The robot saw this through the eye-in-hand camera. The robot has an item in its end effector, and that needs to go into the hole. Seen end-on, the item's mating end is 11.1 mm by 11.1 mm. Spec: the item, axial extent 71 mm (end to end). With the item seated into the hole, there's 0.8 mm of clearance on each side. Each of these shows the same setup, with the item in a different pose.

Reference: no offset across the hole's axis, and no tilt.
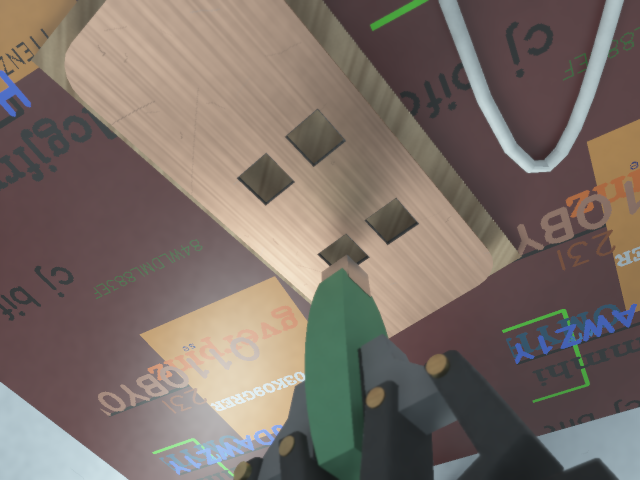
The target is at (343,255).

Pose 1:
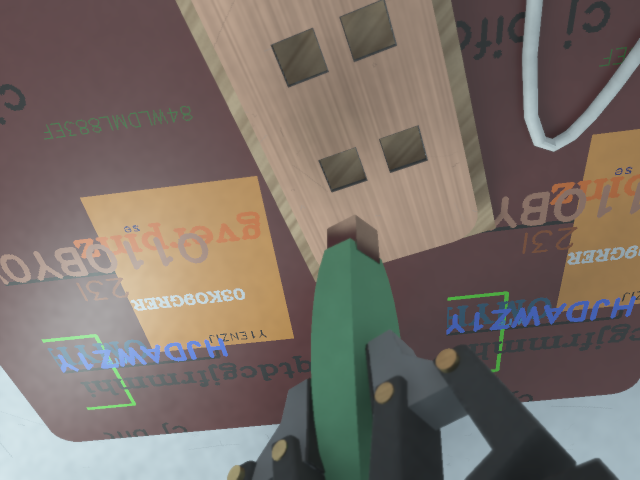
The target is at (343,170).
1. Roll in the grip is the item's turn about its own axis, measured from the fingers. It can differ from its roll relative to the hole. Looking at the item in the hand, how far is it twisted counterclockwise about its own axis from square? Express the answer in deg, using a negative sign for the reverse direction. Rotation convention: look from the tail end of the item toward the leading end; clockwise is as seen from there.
3
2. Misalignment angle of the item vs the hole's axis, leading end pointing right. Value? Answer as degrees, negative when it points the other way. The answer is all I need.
4
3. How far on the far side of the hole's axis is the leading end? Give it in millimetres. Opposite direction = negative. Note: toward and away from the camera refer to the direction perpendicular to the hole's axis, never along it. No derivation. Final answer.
8.4
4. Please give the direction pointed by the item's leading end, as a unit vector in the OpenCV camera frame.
[0.00, -0.84, 0.55]

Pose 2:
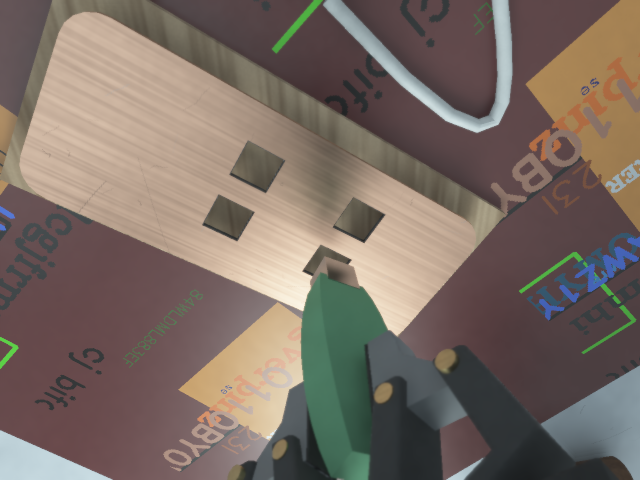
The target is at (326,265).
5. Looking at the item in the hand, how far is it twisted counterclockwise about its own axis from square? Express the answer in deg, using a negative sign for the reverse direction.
22
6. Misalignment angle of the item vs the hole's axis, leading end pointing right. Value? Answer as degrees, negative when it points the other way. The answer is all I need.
-3
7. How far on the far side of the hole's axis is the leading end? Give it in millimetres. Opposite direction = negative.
-4.5
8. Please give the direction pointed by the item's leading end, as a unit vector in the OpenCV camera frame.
[-0.10, -0.54, 0.84]

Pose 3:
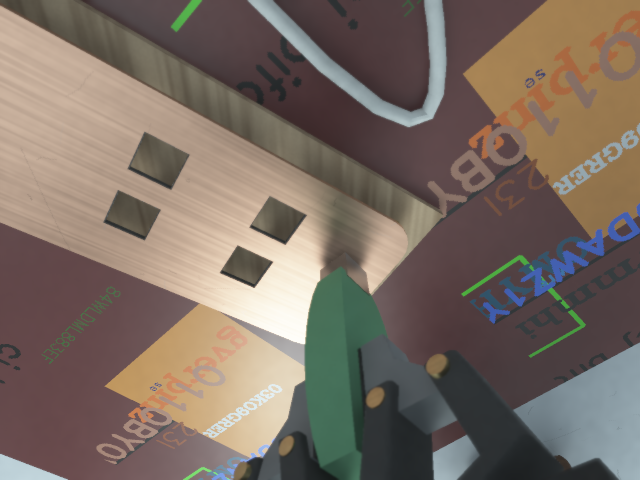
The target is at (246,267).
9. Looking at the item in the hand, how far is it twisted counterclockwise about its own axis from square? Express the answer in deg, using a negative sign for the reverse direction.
0
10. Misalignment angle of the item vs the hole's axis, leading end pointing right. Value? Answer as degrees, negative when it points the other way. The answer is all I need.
2
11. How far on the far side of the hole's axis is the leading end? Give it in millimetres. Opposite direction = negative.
0.8
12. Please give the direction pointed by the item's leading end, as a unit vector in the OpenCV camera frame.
[-0.01, -0.56, 0.83]

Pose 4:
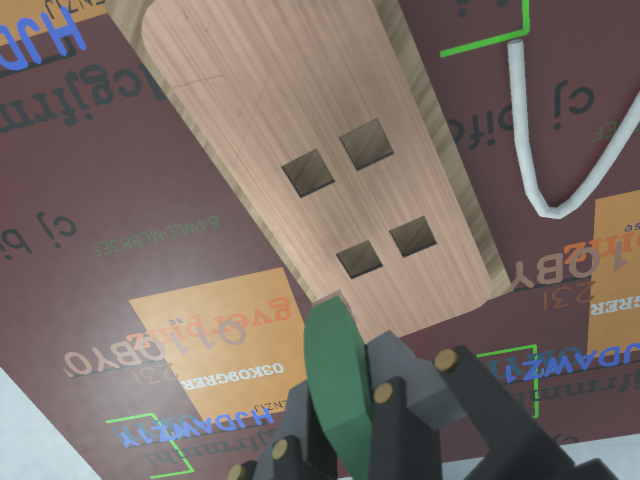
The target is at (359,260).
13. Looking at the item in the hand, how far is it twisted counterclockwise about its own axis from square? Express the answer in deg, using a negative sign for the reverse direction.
-13
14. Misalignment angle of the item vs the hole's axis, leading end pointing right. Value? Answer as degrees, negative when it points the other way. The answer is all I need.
-5
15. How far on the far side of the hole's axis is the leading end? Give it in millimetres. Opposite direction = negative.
8.0
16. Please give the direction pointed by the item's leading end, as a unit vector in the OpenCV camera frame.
[-0.06, -0.27, 0.96]
